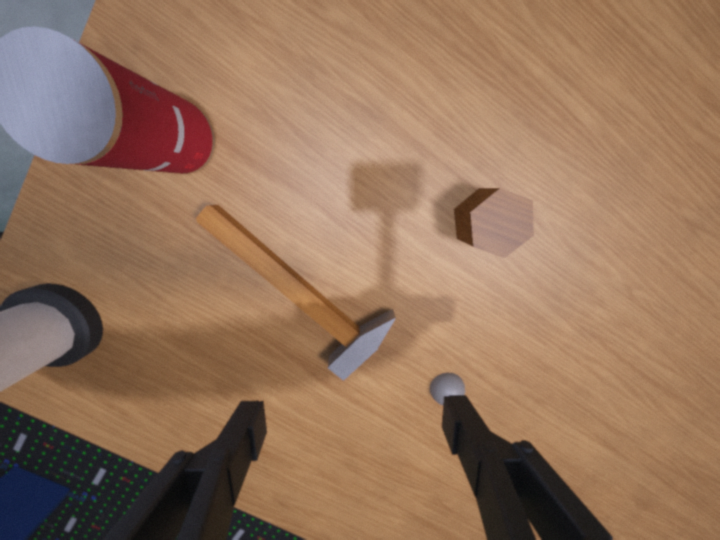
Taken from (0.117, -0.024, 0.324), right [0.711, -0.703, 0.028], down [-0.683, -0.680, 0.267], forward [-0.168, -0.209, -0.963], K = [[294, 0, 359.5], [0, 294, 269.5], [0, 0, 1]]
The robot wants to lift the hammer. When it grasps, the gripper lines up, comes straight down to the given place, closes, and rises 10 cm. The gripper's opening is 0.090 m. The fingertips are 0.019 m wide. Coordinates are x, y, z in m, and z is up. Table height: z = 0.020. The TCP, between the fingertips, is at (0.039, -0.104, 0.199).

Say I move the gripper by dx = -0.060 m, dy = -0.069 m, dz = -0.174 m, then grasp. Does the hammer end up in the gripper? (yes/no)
no

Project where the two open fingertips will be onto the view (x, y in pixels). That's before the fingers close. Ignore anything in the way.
(319, 369) and (396, 367)

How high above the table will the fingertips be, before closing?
0.005 m
